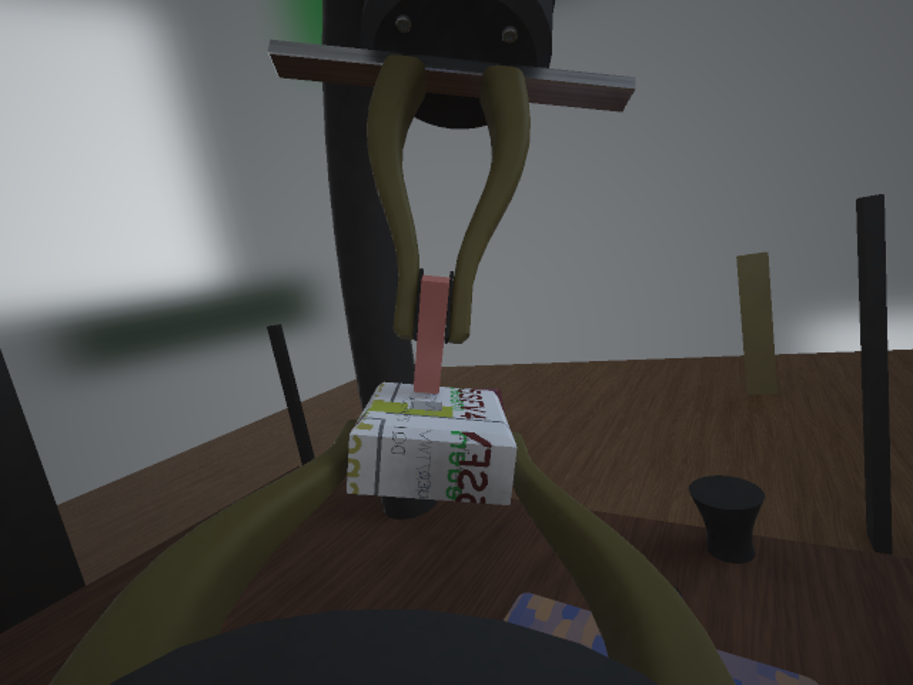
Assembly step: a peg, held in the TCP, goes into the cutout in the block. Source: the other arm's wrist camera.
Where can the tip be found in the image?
[426, 387]
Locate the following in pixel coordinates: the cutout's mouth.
[425, 404]
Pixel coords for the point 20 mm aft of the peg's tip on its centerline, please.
[431, 327]
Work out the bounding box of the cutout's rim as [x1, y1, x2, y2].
[408, 398, 441, 410]
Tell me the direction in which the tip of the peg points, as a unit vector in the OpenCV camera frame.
[-0.10, 0.93, 0.34]
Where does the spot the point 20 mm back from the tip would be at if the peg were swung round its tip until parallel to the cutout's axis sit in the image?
[431, 325]
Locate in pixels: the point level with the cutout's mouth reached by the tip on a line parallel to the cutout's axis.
[426, 392]
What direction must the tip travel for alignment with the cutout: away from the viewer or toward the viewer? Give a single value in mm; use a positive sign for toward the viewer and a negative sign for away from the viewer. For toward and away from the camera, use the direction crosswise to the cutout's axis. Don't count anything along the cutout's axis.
12.1
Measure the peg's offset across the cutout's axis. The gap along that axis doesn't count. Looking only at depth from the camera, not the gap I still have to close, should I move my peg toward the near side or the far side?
Toward the near side.
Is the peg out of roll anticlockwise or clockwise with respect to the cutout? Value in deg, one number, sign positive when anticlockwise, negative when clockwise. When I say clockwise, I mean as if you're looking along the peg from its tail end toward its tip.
0.0
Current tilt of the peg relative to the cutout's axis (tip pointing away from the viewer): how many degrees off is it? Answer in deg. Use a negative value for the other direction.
10.7
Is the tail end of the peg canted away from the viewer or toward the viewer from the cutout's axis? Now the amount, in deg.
10.7° toward
